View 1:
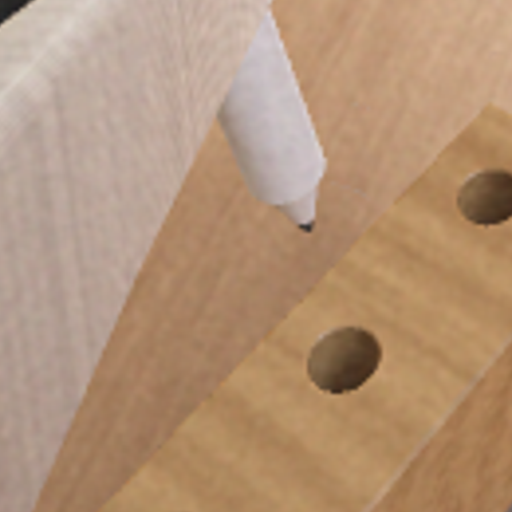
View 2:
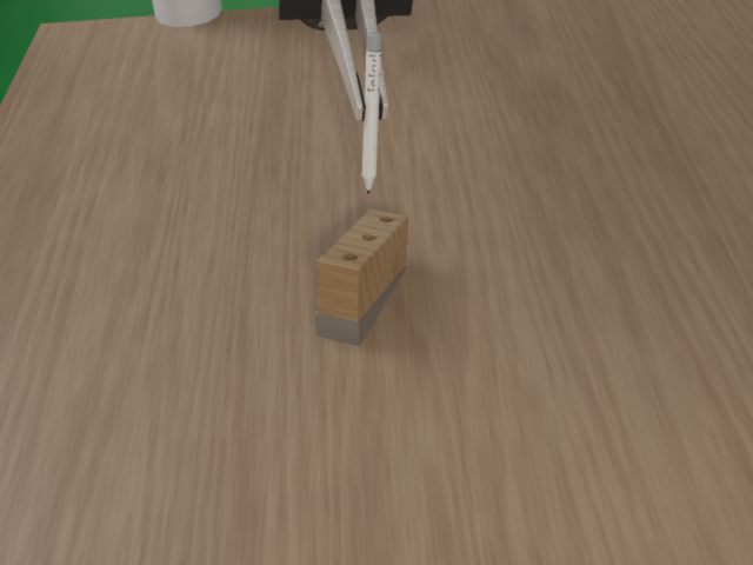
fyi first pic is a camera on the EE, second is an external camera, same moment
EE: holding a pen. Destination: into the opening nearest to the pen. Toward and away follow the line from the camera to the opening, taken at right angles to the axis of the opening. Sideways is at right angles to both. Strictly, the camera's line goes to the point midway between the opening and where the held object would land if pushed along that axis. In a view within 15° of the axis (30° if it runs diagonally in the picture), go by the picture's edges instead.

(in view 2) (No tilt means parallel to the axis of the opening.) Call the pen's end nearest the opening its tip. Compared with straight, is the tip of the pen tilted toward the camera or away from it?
The tip is tilted 2° toward the camera.

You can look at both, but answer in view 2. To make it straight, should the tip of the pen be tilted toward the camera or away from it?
The tip should be tilted 2° away from the camera.

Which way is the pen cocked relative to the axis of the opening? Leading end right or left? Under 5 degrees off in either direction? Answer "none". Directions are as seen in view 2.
none

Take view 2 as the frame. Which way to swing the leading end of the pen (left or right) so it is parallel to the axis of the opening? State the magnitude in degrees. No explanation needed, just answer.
Right, 1 degree

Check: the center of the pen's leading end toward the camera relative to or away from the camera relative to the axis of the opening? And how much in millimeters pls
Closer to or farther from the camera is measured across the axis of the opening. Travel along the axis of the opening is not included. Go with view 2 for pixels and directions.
Away, 0.3 mm
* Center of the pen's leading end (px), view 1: x=308, y=229
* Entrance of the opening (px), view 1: x=343, y=358
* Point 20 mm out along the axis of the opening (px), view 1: x=317, y=281
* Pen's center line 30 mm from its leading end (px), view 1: x=252, y=87
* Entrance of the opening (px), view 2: x=369, y=237
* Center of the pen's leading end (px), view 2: x=368, y=193
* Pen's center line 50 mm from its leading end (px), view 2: x=371, y=123
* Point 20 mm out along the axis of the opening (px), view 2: x=370, y=211
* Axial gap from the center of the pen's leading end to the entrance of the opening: 32.9 mm
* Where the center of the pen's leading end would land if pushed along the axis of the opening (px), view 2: x=367, y=236
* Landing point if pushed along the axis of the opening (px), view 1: x=351, y=362
